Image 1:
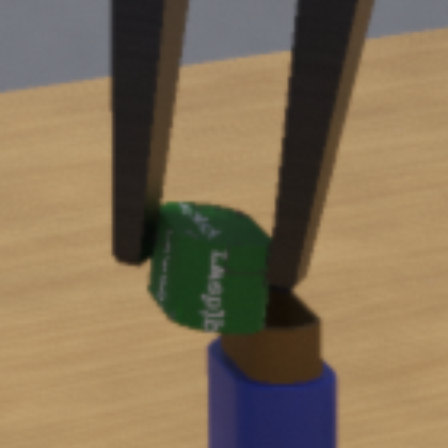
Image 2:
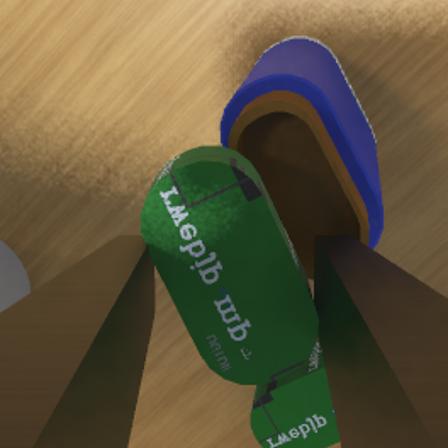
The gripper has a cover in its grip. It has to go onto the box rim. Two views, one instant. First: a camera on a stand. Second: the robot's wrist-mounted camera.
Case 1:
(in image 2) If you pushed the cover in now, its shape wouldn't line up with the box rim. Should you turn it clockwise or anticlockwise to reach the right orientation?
Turn it anticlockwise.
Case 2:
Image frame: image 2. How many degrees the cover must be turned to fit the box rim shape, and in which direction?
3° counterclockwise
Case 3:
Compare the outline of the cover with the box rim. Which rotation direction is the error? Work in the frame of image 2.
Clockwise
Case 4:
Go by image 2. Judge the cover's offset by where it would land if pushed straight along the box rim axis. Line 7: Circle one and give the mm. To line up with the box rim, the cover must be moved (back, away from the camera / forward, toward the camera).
Forward, toward the camera, 14 mm
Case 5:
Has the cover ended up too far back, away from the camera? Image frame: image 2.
Yes
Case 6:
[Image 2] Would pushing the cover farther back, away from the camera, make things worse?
Yes
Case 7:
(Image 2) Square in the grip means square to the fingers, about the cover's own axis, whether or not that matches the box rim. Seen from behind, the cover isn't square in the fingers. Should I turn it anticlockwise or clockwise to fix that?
clockwise
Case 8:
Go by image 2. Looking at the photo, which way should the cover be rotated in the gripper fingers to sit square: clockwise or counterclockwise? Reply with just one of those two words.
clockwise
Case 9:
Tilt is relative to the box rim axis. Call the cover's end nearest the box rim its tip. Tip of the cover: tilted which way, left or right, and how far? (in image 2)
5° to the left
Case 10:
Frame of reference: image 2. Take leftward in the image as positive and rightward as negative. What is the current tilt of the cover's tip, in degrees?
5°
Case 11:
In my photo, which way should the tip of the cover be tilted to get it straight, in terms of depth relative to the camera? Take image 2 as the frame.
Toward the camera
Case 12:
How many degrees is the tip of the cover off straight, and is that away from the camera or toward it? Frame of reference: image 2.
6°, away from the camera
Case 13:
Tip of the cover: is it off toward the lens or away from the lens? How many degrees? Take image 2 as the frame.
Away from the lens, 6°
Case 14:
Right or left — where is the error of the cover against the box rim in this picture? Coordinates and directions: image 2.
Left
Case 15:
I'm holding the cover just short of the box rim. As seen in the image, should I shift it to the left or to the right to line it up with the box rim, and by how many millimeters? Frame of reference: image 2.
To the right, 9 mm
